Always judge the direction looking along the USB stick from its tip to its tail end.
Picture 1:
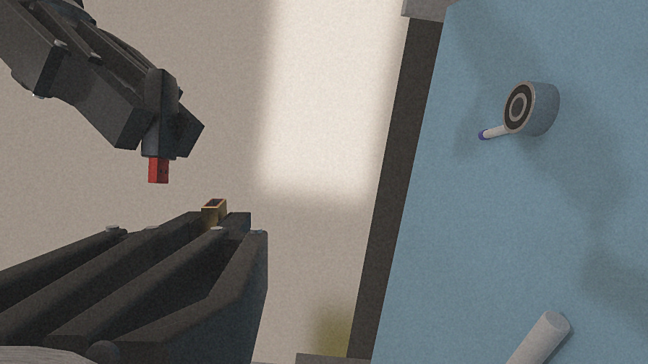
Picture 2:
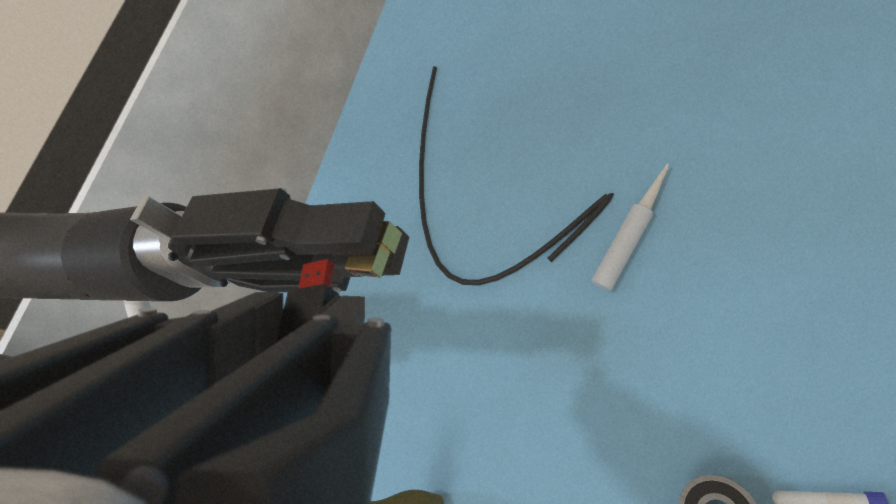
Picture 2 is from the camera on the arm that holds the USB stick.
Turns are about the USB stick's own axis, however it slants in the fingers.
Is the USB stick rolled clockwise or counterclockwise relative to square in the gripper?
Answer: clockwise

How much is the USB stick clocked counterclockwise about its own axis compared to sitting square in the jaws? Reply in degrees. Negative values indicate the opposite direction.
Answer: -26
